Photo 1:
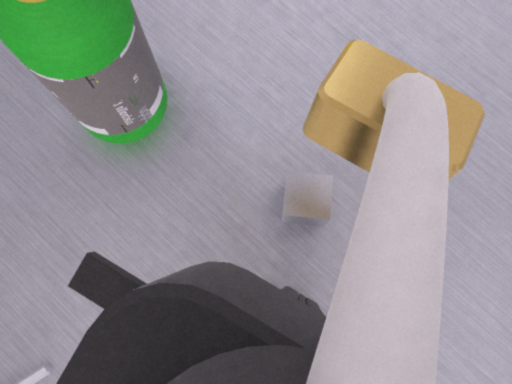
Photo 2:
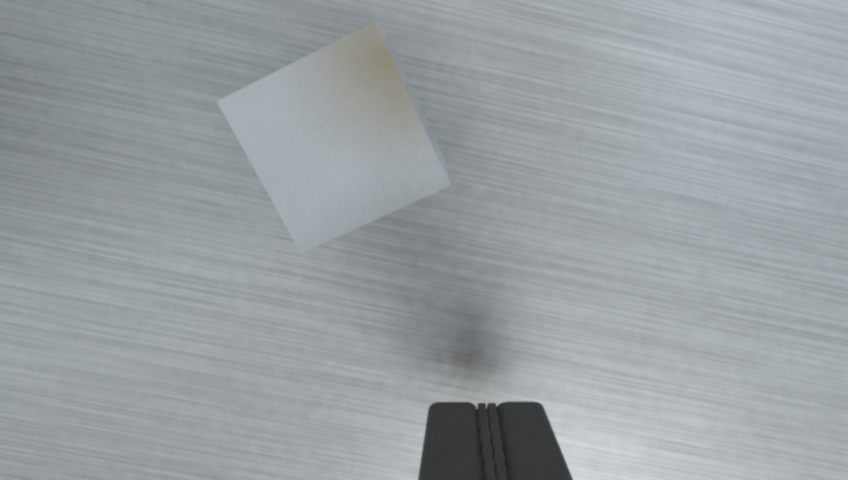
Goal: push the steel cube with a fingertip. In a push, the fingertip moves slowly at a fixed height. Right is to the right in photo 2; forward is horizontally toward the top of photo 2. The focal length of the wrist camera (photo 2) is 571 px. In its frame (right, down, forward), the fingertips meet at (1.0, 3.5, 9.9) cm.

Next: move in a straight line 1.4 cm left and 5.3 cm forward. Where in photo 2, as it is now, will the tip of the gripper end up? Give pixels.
(399, 126)

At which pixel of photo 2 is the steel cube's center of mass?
(347, 134)

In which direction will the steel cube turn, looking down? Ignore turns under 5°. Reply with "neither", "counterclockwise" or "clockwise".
counterclockwise

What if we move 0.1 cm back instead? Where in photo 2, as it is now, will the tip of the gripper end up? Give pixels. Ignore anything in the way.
(484, 447)
